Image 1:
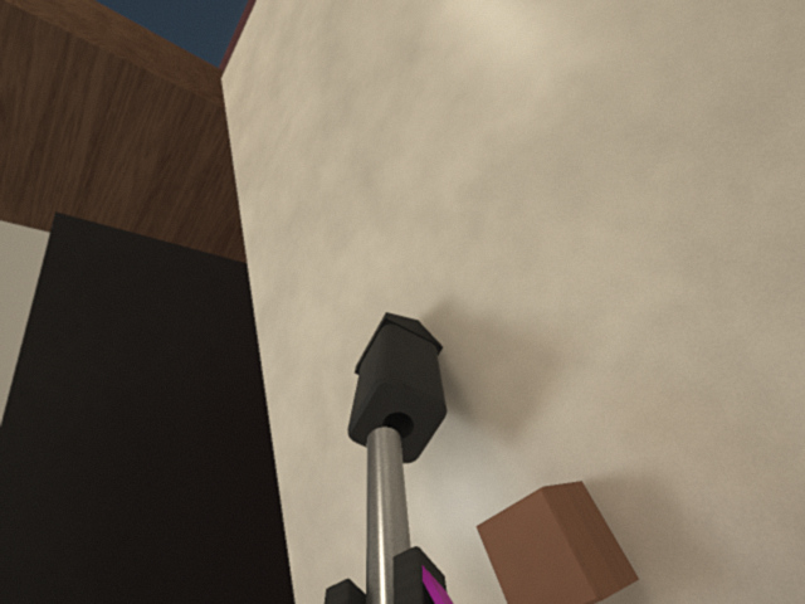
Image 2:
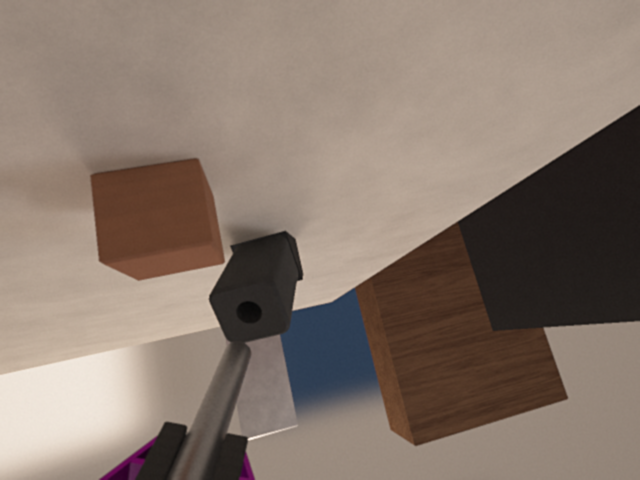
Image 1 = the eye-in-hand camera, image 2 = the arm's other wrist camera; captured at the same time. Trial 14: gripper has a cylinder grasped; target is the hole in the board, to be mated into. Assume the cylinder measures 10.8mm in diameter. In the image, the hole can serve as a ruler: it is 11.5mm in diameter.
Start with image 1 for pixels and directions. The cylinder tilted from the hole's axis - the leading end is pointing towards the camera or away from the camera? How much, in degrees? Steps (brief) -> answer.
Leading end at (383, 438)
30 mm back along its center line: (387, 519)
If it were straight, that would be at (378, 510)
The difference has a component of 9.4 px away from the camera
At about 3.08 px/mm, that's 9.4 / 3.08 = 3.1 mm
Its rear end leans asin(3.1 / 30) = 6° that way, so its leading end points towards the camera
Answer: 6° towards
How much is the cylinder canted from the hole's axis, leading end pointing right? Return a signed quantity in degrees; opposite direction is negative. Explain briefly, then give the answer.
Leading end at (383, 438)
30 mm back along its center line: (387, 519)
If it were straight, that would be at (378, 510)
The difference has a component of 9.1 px right
At about 3.88 px/mm, that's 9.1 / 3.88 = 2.3 mm
Its rear end leans asin(2.3 / 30) = 4° that way, so its leading end points left
Answer: -4
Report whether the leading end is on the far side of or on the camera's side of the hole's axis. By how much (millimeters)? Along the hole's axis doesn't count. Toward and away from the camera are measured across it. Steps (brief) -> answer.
Image 1: leading end at (383, 438), hole at (398, 425)
Image 2: leading end at (238, 351), hole at (249, 312)
Let g be the gap along the axis, d the offset away from image 1's camera, and s the offset to the right in image 1
s ≈ -4.7 mm
In image 1 it looks 4.0 mm out along the axis: 0.57 g + 0.82 d + 0.02 s = 4.0
In image 2 it looks 16.0 mm out along the axis: 0.56 g - 0.73 d - 0.39 s = 16.0
Solving: g = 16.7 mm, d = -6.6 mm
Answer: 6.6 mm to the camera's side
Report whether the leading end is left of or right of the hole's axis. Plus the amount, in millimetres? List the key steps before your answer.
Leading end at (383, 438), hole at (398, 425)
Gap along the axis ≈ 16.8 mm
Pushed straight in, it lands at (385, 409)
Its miss has a component of 13.1 px left
Scale that way ≈ 2.76 px/mm
Offset = 13.1 / 2.76 = 4.7 mm
Answer: 4.7 mm left
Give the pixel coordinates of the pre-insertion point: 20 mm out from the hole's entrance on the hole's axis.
(397, 462)
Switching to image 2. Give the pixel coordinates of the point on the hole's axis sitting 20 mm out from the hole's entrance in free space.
(239, 340)
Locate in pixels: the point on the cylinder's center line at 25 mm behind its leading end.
(223, 390)
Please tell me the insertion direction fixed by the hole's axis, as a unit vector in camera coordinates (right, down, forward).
[0.02, -0.37, 0.93]
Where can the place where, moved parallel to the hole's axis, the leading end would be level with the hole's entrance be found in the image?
(246, 327)
